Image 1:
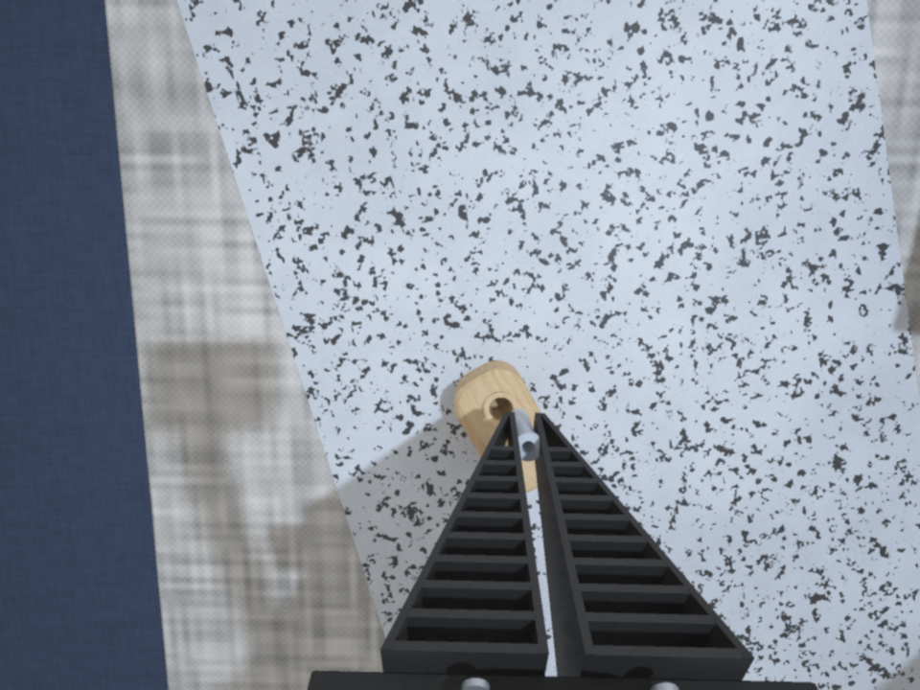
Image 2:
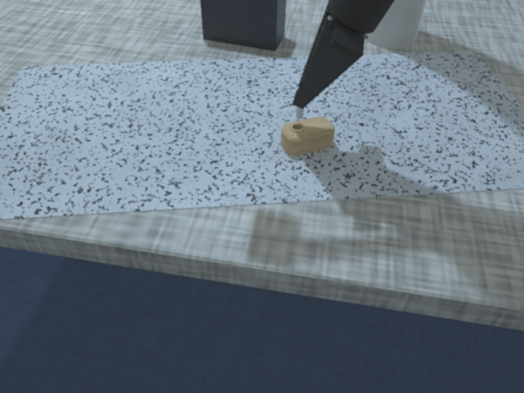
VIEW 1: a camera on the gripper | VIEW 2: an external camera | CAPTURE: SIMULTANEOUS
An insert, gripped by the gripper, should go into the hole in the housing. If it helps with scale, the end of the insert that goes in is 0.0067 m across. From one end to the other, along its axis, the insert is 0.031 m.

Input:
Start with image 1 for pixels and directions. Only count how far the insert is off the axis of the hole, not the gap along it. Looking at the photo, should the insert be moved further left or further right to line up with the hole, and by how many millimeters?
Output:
Further left, 5.7 mm
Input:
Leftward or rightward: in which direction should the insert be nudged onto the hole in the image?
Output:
Leftward
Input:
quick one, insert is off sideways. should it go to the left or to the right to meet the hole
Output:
to the left
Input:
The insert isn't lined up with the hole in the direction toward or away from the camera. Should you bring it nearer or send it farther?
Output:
Nearer
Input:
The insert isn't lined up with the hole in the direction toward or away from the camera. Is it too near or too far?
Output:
Too far
